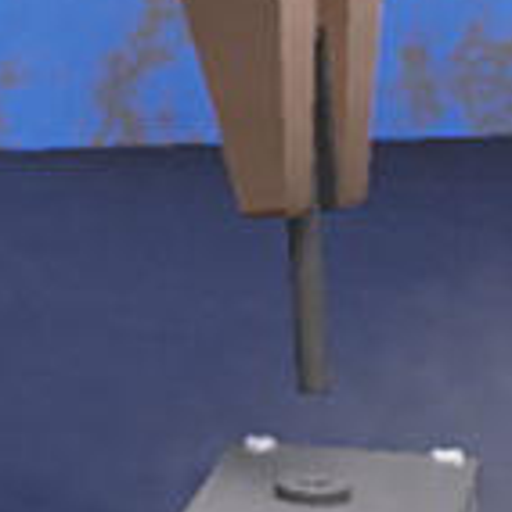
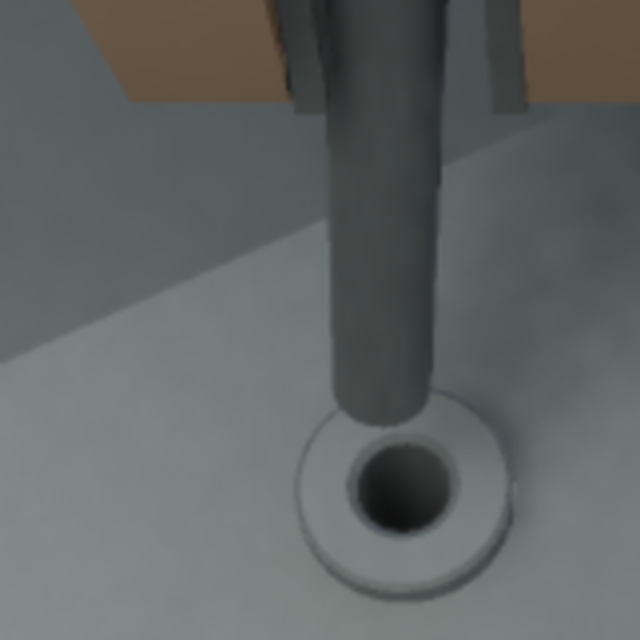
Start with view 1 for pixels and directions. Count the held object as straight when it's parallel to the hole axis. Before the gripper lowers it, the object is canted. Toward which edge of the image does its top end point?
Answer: Left
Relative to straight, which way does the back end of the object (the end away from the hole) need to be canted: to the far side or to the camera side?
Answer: Camera side
